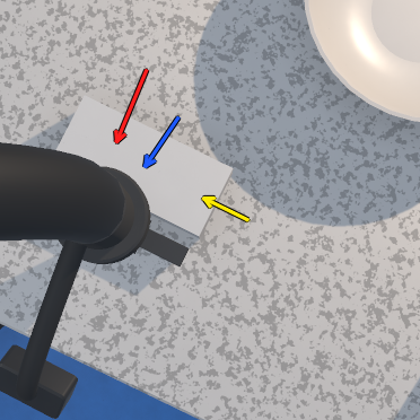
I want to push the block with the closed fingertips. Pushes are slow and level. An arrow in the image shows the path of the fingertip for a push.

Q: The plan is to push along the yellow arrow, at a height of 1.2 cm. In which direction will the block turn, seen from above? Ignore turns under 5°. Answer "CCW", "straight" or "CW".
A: straight
